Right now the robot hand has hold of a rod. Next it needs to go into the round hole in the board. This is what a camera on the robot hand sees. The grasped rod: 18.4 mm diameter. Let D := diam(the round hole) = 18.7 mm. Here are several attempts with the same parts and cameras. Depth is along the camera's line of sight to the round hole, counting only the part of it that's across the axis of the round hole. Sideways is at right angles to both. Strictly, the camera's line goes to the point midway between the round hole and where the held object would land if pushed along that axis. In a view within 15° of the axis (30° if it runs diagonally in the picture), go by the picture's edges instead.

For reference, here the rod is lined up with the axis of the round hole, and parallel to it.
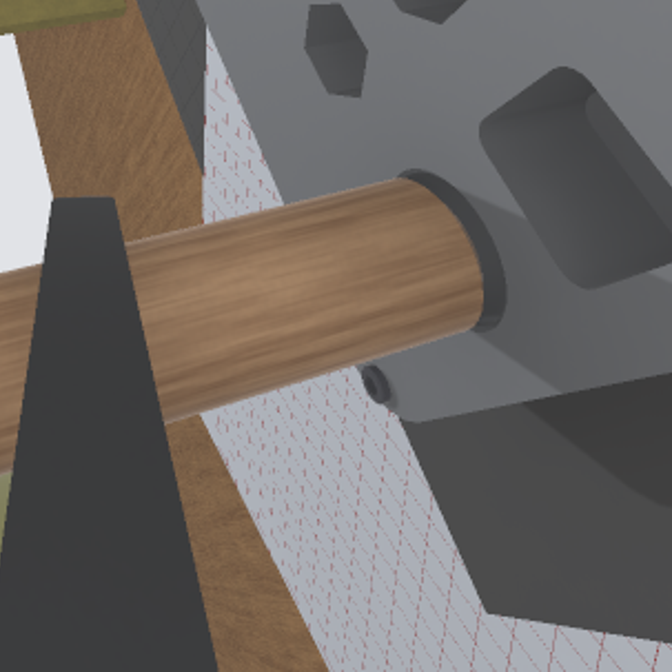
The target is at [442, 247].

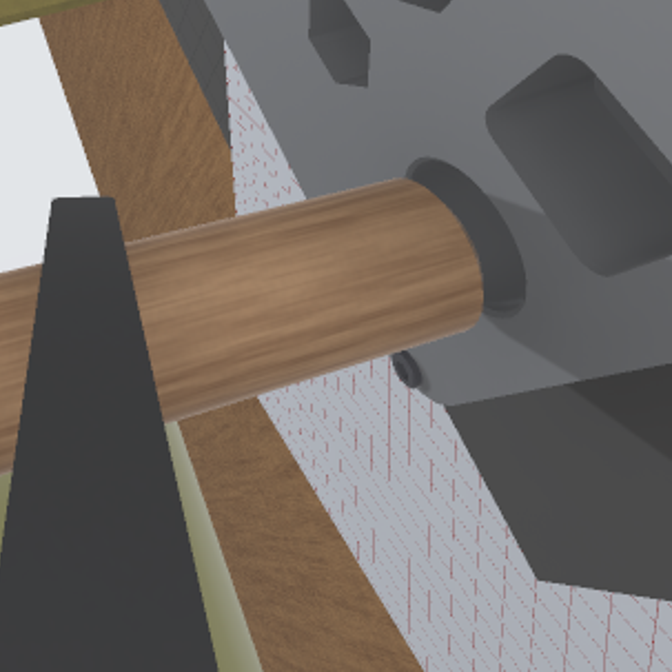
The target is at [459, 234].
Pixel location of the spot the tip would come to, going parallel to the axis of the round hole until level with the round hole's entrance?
[452, 242]

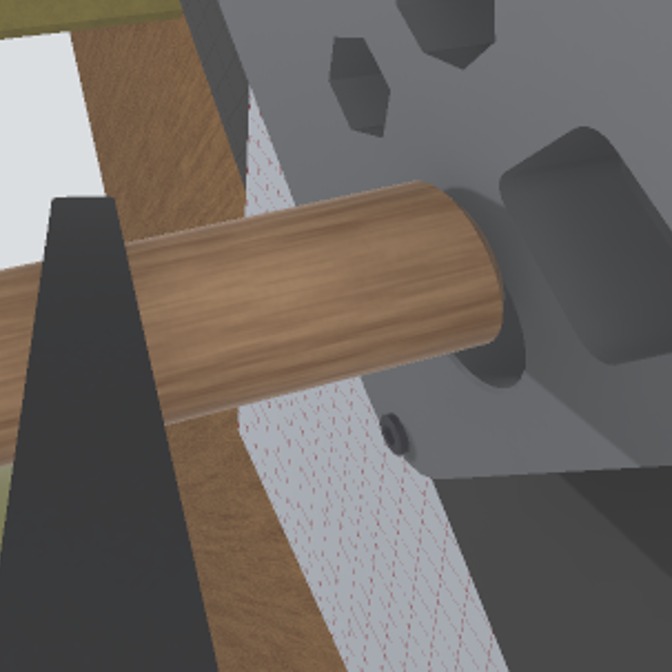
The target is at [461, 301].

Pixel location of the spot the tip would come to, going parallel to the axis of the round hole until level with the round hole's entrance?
[463, 254]

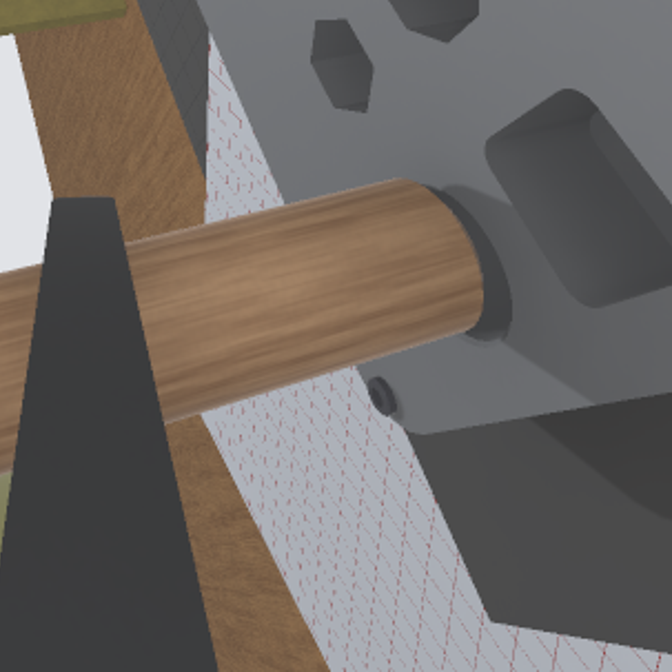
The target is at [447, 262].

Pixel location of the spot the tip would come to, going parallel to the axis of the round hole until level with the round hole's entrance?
[451, 244]

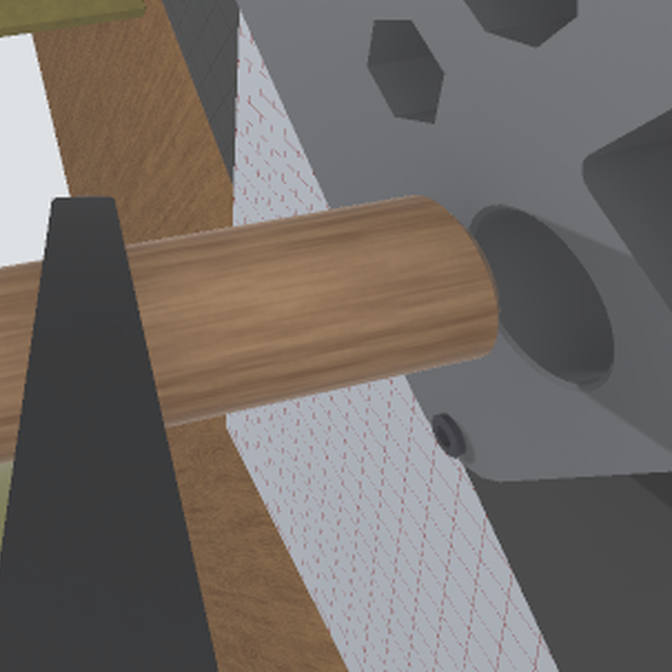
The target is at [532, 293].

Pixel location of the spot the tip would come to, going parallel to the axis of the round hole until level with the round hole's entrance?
[487, 261]

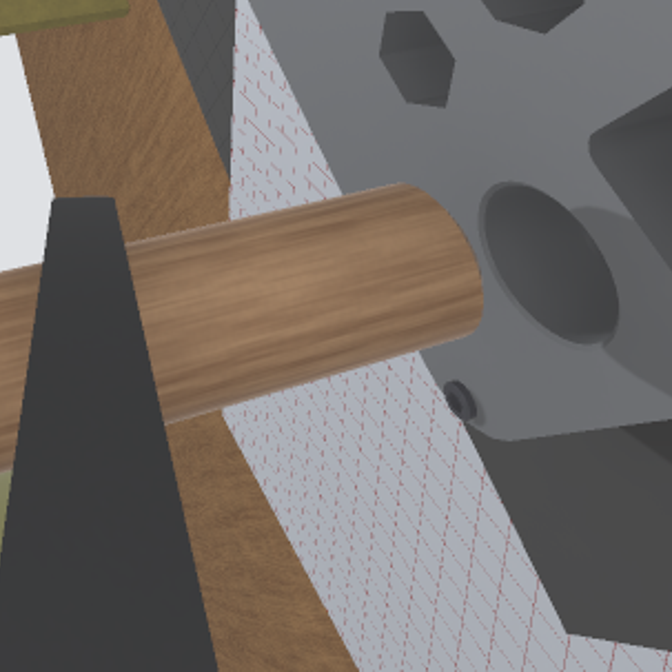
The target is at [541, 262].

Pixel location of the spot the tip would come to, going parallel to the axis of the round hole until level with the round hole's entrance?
[505, 235]

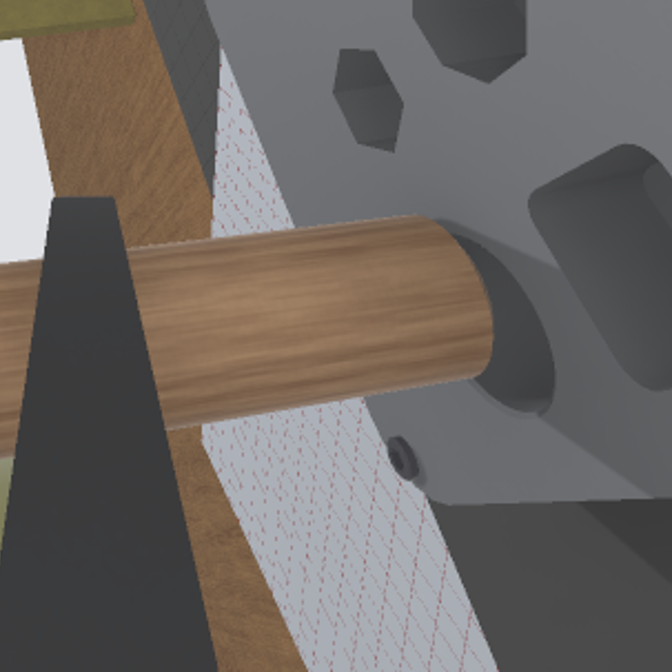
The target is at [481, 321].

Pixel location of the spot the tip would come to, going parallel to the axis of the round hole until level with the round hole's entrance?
[452, 289]

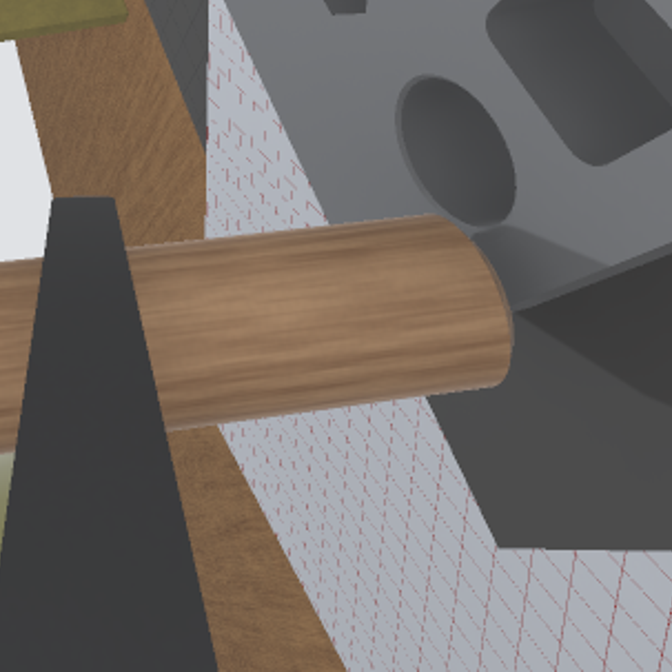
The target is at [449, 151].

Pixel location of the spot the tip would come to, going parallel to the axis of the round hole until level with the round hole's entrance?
[494, 286]
